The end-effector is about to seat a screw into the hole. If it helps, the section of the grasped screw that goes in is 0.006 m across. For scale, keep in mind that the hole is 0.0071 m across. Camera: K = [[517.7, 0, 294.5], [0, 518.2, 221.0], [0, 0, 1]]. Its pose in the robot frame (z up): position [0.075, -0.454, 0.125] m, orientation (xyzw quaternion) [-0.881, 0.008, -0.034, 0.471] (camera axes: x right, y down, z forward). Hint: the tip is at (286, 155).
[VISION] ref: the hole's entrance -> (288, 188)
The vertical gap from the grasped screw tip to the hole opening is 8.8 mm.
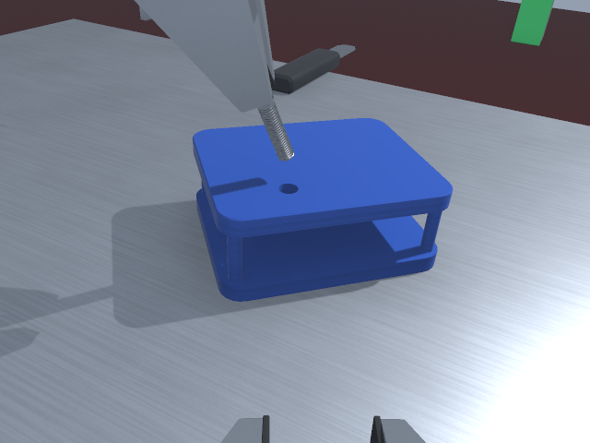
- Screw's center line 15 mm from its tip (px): (273, 123)
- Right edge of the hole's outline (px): (298, 189)
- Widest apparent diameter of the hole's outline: 20 px
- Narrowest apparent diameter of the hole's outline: 10 px
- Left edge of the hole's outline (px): (278, 188)
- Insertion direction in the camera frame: [-0.05, 0.83, 0.55]
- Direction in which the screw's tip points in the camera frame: [0.27, 0.61, 0.75]
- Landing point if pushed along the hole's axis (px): (285, 177)
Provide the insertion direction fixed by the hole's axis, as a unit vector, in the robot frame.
[0.00, 0.00, -1.00]
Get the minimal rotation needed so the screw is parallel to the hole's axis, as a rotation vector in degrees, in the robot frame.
[-16, 20, 0]
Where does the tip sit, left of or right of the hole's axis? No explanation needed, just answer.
Left
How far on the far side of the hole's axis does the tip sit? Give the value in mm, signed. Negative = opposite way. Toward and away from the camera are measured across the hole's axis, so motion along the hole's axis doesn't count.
+8
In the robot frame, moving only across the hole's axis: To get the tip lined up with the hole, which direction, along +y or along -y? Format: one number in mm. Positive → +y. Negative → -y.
-8
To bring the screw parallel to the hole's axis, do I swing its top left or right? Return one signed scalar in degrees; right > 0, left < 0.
+18
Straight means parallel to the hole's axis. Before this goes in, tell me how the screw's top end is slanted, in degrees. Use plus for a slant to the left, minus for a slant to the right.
+18°
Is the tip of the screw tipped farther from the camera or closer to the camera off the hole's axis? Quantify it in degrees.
18° farther
